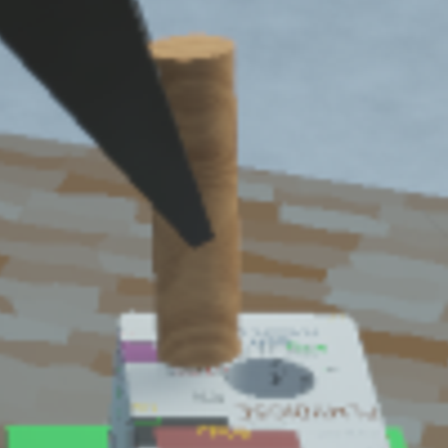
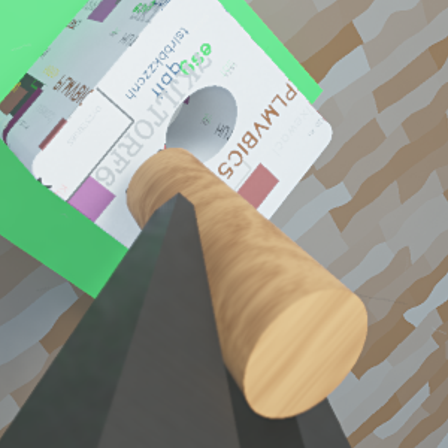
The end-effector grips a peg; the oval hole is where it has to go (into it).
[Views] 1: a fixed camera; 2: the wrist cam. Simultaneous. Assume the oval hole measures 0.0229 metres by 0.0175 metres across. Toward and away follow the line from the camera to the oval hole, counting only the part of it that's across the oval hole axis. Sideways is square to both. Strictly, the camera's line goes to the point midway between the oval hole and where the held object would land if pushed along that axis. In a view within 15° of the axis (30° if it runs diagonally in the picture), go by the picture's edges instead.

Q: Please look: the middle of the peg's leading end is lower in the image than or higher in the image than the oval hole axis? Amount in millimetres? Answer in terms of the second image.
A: lower, 17.4 mm

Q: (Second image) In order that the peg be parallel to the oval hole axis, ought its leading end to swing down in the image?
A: yes

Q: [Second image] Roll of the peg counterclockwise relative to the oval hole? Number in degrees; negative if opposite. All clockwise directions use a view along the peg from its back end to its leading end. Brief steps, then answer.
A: Across its leading end, its midline runs from [134, 216] to [190, 153]
Matched to the oval hole, that would run from [134, 216] to [190, 153]
So it's rolled about 0°
=> 0

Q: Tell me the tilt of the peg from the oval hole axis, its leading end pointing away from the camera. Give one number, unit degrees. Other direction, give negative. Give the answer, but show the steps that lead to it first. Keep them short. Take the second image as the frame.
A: Leading end at [162, 185]
50 mm back along its center line: [232, 267]
If it were straight, that would be at [272, 263]
The difference has a component of 30.9 px towards the camera
At about 4.48 px/mm, that's 30.9 / 4.48 = 6.9 mm
Its back end leans asin(6.9 / 50) = 8° that way, so its leading end points away from the camera
=> 8

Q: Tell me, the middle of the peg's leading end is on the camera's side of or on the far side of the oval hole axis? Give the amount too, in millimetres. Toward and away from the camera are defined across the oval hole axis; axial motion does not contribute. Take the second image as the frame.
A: camera's side, 4.6 mm

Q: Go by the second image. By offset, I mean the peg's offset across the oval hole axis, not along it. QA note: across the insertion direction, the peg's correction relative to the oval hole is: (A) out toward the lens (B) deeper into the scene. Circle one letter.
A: B
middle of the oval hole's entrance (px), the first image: [270, 378]
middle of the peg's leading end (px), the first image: [198, 353]
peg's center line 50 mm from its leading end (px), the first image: [193, 166]
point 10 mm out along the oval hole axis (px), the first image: [274, 344]
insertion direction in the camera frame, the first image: [-0.07, 0.83, 0.55]
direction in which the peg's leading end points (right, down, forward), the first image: [0.04, 0.89, 0.45]
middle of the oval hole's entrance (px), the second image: [202, 126]
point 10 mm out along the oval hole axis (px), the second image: [220, 134]
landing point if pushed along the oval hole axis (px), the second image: [153, 178]
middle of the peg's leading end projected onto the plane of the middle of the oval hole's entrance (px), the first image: [196, 374]
